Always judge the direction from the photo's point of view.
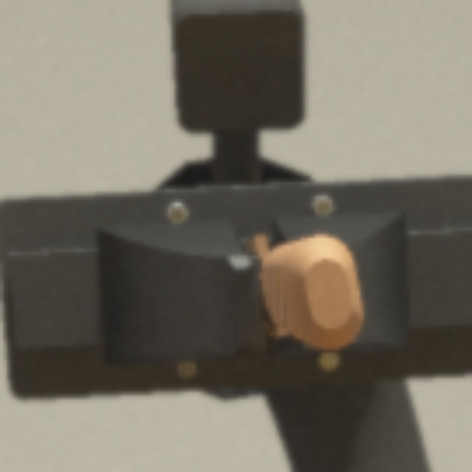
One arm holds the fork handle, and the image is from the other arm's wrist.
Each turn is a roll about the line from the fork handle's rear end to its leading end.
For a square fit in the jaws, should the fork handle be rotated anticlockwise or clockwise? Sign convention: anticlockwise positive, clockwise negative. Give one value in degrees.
-9
